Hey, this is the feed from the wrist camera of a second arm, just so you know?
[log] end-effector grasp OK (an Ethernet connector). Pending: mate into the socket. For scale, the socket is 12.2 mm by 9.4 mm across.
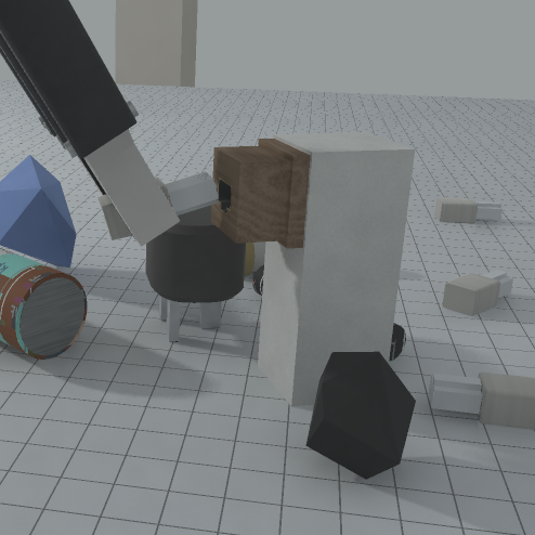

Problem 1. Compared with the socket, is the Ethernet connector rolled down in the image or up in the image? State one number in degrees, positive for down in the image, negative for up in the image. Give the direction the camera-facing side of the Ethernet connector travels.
-2

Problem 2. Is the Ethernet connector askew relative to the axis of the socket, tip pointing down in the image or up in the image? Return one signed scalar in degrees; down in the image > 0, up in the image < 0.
-15

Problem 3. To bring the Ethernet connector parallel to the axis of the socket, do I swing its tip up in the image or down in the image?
down

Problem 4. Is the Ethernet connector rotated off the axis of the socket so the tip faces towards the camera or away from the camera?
towards

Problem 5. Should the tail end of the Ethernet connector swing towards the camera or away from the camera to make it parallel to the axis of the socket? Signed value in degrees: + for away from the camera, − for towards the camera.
-8

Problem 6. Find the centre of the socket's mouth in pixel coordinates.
(224, 193)

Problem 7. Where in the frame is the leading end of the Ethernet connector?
(212, 184)

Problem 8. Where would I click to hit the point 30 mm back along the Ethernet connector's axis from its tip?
(122, 213)

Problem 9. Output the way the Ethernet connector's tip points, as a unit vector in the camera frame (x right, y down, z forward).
[0.95, -0.30, 0.05]

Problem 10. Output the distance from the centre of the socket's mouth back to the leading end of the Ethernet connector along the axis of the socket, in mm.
3.7 mm

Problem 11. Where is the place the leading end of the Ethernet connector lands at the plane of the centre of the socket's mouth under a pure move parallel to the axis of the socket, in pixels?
(223, 184)

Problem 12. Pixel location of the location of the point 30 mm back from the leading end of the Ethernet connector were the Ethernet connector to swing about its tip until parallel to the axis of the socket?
(119, 188)
